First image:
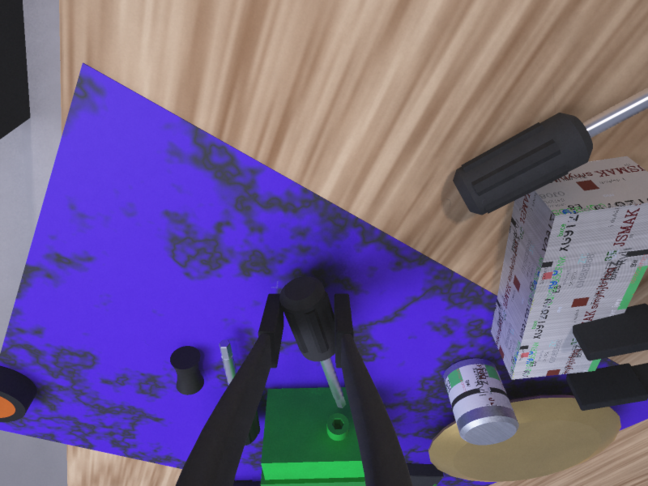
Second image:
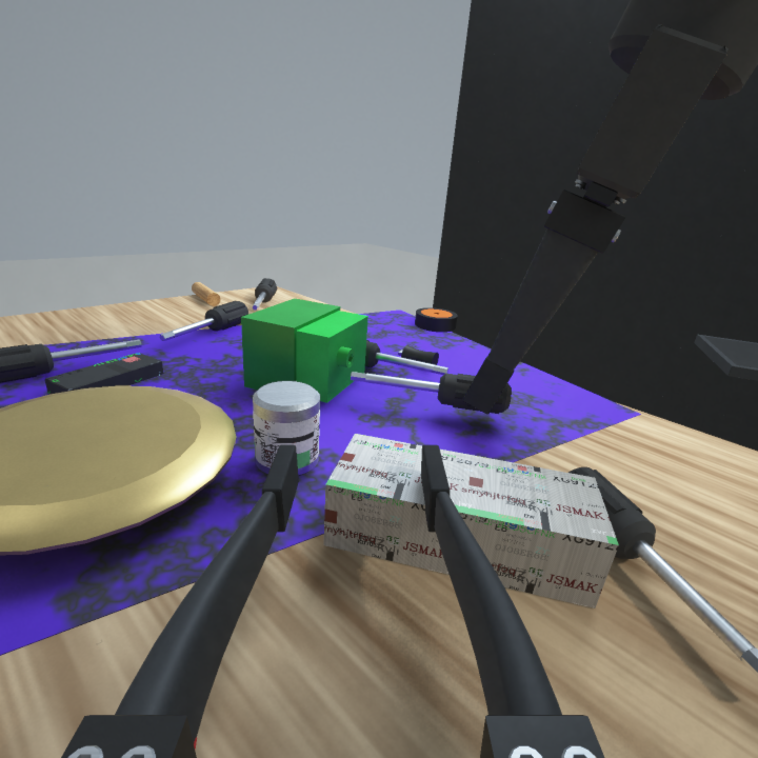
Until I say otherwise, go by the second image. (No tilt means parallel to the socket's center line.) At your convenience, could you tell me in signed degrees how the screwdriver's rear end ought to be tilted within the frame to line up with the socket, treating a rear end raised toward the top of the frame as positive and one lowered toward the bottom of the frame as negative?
-5°
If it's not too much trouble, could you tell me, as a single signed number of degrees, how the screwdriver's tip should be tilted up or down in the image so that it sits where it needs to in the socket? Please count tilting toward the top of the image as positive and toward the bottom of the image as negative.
+5°
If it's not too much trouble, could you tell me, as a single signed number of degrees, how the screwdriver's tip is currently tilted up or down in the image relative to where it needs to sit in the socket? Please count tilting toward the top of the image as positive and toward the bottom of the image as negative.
-5°
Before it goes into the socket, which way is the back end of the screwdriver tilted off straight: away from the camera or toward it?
The back end is tilted 11° away from the camera.
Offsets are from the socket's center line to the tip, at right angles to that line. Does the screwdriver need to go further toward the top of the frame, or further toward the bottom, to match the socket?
Further toward the top
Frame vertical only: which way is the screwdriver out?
Toward the bottom
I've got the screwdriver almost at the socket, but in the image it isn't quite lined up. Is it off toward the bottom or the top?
bottom
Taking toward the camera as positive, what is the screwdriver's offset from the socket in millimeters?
-2 mm
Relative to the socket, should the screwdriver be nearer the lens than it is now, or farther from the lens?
Nearer
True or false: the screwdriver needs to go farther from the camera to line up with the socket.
False
